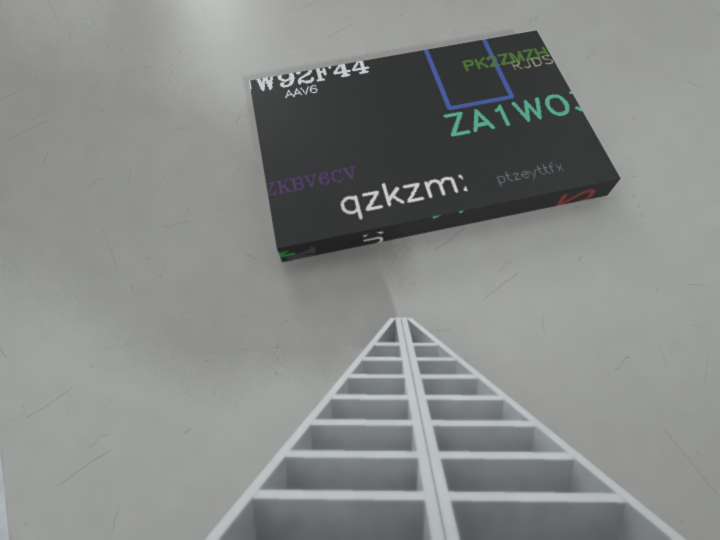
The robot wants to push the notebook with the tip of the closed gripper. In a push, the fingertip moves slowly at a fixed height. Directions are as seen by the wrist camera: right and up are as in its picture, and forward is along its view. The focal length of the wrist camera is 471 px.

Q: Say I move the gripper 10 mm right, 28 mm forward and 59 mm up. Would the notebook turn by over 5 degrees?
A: No.
